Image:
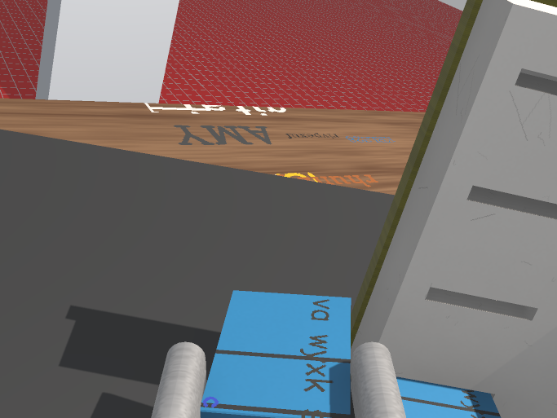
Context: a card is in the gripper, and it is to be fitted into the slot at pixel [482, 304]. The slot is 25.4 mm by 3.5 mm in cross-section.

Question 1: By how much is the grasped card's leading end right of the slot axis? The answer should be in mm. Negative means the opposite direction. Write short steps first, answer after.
Leading end at (291, 297), slot at (482, 304)
Gap along the axis ≈ 5.5 mm
Pushed straight in, it lands at (290, 281)
Its miss has a component of 176.6 px left
Scale that way ≈ 4.66 px/mm
Offset = 176.6 / 4.66 = 37.9 mm
Answer: -37.9
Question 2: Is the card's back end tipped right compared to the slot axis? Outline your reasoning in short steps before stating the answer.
Leading end at (291, 297)
30 mm back along its center line: (275, 411)
If it were straight, that would be at (301, 414)
The difference has a component of 24.3 px left
At about 6.12 px/mm, that's 24.3 / 6.12 = 4.0 mm
Its back end leans asin(4.0 / 30) = 8° that way, so its leading end points right
Answer: no
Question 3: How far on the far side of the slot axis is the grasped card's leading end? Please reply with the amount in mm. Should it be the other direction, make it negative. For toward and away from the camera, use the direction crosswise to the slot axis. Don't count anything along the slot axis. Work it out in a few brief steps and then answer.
Leading end at (291, 297), slot at (482, 304)
Gap along the axis ≈ 5.5 mm
Pushed straight in, it lands at (290, 281)
Its miss has a component of 73.7 px towards the camera
Scale that way ≈ 3.78 px/mm
Offset = 73.7 / 3.78 = 19.5 mm
Answer: -19.5
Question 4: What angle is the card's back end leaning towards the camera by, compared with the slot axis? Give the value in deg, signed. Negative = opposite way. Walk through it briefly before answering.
Leading end at (291, 297)
30 mm back along its center line: (275, 411)
If it were straight, that would be at (301, 414)
The difference has a component of 8.4 px towards the camera
At about 4.76 px/mm, that's 8.4 / 4.76 = 1.8 mm
Its back end leans asin(1.8 / 30) = 3° that way, so its leading end points away from the camera
Answer: +3
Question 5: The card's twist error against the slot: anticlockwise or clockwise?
The twist error is anticlockwise.
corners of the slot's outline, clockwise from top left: (430, 286), (538, 308), (532, 320), (424, 299)
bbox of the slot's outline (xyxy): [424, 286, 538, 320]
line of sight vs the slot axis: 42°
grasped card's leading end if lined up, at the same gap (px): (490, 320)
